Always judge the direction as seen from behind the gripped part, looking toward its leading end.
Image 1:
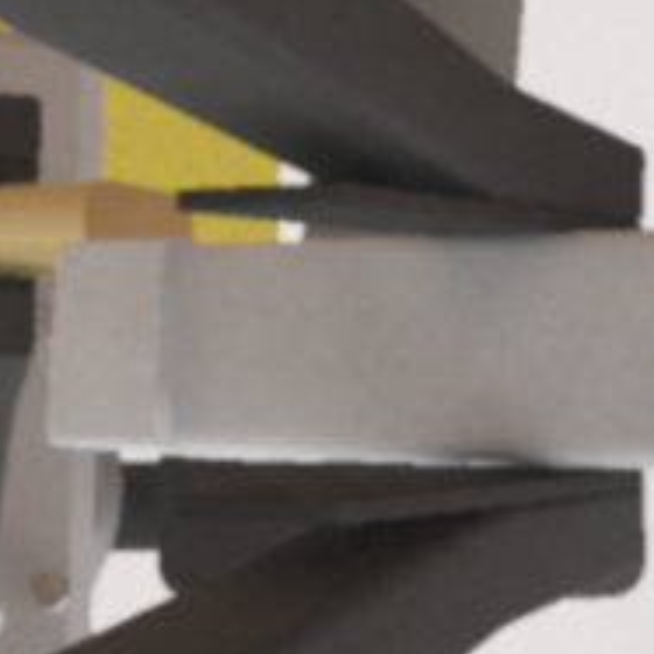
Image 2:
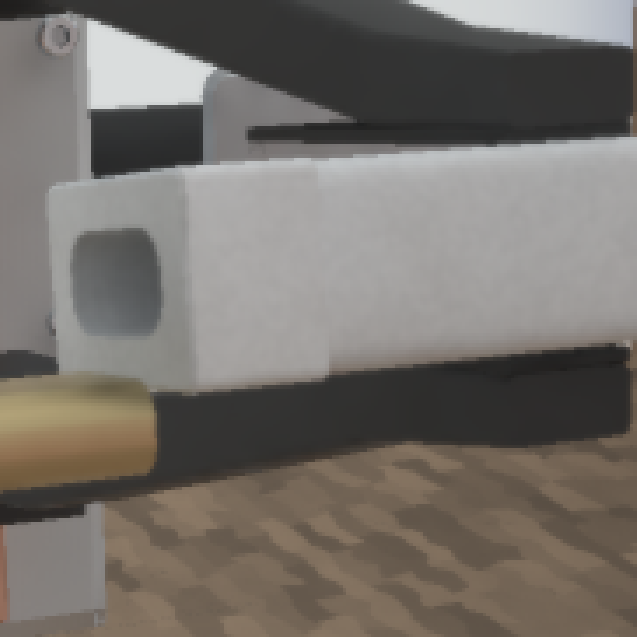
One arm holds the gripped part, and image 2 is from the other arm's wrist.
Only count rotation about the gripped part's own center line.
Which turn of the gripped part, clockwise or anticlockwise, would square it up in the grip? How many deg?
5 degrees anticlockwise
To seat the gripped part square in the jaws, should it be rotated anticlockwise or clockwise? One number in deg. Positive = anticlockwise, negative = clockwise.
5
